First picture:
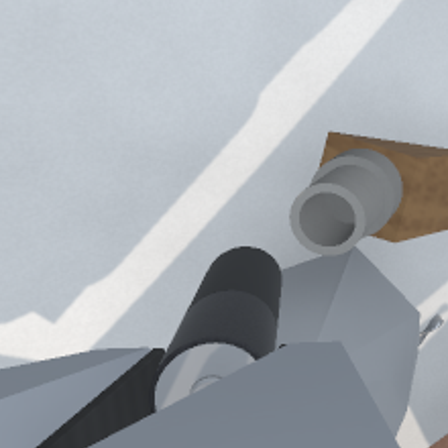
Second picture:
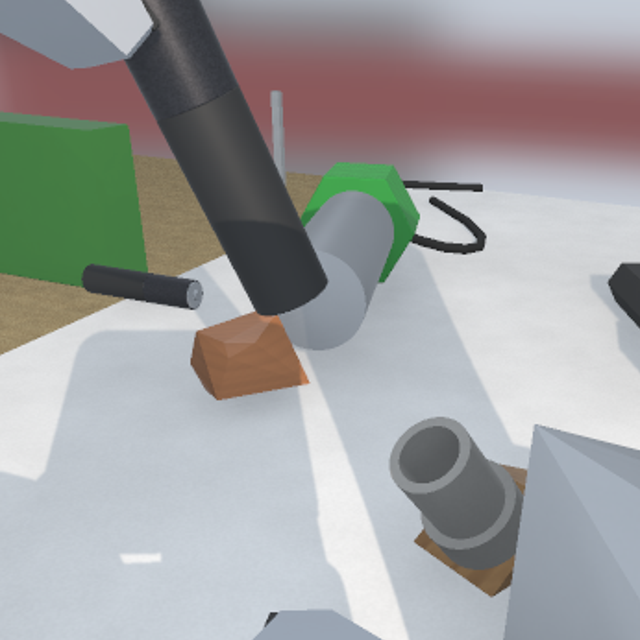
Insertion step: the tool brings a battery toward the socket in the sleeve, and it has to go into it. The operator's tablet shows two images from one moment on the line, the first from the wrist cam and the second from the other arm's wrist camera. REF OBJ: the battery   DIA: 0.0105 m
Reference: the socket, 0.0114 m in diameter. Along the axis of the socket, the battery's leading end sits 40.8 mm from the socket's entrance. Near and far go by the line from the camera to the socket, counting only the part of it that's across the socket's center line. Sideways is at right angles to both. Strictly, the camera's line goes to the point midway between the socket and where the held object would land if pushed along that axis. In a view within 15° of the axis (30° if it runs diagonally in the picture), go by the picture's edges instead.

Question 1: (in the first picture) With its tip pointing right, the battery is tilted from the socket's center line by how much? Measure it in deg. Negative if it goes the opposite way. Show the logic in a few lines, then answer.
Tip at (244, 280)
30 mm back along its center line: (225, 345)
If it were straight, that would be at (132, 378)
The difference has a component of 87.7 px right
At about 9.14 px/mm, that's 87.7 / 9.14 = 9.6 mm
Its rear end leans asin(9.6 / 30) = 19° that way, so its tip points left
Final answer: -19
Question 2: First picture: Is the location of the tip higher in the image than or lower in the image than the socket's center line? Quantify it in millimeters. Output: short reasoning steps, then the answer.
Tip at (244, 280), socket at (327, 219)
Gap along the axis ≈ 40.8 mm
Pushed straight in, it lands at (327, 208)
Its miss has a component of 11.0 px toward the top of the picture
Scale that way ≈ 4.8 px/mm
Offset = 11.0 / 4.8 = 2.3 mm
Final answer: 2.3 mm higher
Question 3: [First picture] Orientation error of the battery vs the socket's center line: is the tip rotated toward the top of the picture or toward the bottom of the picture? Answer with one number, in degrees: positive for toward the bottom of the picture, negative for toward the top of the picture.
+6
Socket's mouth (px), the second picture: (429, 454)
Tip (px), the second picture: (293, 297)
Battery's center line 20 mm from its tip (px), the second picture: (222, 153)
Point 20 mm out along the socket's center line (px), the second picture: (376, 387)
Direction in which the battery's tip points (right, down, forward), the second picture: [0.34, 0.79, 0.51]
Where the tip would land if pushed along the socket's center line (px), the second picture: (418, 452)
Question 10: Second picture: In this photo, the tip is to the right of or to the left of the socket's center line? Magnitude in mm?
1.2 mm left
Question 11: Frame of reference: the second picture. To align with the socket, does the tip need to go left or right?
Right
